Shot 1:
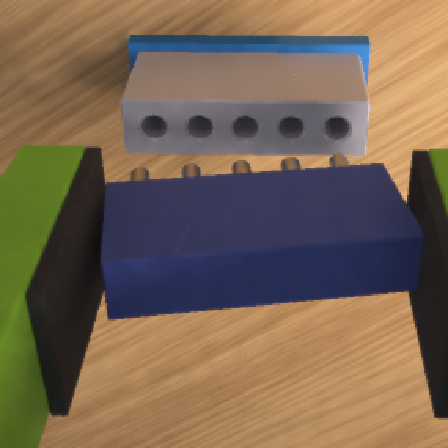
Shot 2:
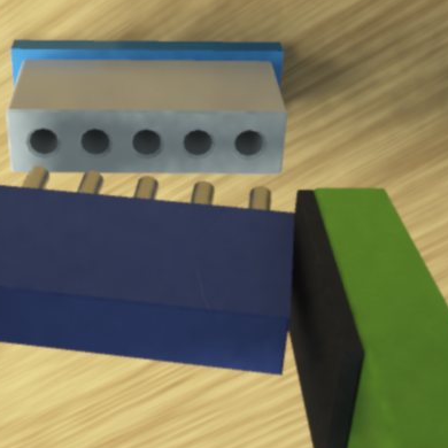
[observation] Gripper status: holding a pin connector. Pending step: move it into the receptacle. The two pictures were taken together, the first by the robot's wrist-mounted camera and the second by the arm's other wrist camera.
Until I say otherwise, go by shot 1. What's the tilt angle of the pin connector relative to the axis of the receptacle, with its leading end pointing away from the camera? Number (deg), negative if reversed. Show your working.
Leading end at (240, 168)
30 mm back along its center line: (267, 277)
If it were straight, that would be at (231, 291)
The difference has a component of 14.0 px closer to the camera
At about 6.02 px/mm, that's 14.0 / 6.02 = 2.3 mm
Its rear end leans asin(2.3 / 30) = 4° that way, so its leading end points farther from the camera
Answer: 4

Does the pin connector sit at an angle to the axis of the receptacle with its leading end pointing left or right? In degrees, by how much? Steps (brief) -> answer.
Leading end at (240, 168)
30 mm back along its center line: (267, 277)
If it were straight, that would be at (231, 291)
The difference has a component of 35.2 px right
At about 7.8 px/mm, that's 35.2 / 7.8 = 4.5 mm
Its rear end leans asin(4.5 / 30) = 9° that way, so its leading end points left
Answer: 9° left
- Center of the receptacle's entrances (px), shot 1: (245, 129)
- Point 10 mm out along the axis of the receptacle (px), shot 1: (243, 158)
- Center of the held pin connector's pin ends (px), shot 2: (148, 185)
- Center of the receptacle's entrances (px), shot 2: (146, 143)
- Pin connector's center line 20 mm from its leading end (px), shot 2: (122, 273)
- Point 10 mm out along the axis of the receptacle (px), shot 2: (146, 175)
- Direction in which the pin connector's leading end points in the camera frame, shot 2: [0.16, -0.58, 0.80]
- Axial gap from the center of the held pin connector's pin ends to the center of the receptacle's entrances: 13.0 mm
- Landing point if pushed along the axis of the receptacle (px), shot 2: (148, 143)
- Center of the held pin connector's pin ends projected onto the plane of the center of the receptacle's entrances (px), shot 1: (244, 129)

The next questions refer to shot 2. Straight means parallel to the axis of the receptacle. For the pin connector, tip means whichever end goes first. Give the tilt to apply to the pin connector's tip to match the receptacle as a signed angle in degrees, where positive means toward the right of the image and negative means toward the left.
-9°

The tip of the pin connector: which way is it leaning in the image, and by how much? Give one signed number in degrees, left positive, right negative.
-9°
